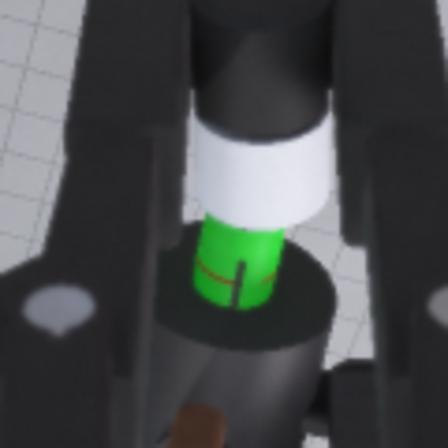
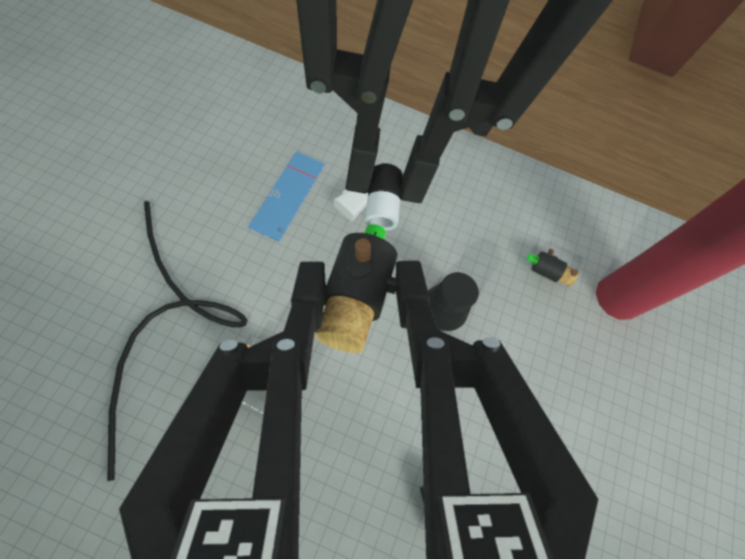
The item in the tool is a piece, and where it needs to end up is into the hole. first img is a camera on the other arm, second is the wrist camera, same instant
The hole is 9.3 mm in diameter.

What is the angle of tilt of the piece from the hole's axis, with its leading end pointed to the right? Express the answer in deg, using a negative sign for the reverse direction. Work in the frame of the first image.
10.5
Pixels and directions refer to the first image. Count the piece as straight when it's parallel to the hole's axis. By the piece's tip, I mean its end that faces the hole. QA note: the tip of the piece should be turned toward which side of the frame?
Left
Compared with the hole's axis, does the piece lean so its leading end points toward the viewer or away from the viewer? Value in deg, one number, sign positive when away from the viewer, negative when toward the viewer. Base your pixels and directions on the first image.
5.5
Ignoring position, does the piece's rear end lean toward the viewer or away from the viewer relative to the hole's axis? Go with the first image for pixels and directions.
Toward
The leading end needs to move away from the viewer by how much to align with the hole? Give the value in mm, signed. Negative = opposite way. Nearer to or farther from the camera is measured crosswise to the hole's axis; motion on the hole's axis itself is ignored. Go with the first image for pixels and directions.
-0.3
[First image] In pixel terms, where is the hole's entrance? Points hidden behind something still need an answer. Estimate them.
(262, 186)
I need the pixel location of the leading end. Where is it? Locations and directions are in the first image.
(247, 209)
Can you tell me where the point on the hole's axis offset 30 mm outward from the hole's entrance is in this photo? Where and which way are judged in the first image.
(264, 402)
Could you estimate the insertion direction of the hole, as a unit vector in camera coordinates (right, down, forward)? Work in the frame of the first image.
[-0.01, -0.81, -0.58]
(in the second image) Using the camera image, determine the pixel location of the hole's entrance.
(381, 222)
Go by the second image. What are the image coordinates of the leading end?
(376, 229)
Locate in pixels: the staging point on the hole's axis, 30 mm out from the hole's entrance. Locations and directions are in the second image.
(372, 295)
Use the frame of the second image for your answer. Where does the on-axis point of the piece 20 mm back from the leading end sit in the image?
(362, 273)
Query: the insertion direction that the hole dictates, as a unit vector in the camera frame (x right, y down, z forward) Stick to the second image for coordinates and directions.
[0.11, -0.94, 0.34]
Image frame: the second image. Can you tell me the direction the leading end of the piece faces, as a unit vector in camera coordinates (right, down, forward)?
[0.27, -0.86, 0.44]
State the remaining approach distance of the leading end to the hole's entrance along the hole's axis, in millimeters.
3.2 mm
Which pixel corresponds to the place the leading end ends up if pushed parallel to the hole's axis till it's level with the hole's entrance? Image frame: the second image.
(377, 222)
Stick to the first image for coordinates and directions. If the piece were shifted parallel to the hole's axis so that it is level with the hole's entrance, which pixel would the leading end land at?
(247, 184)
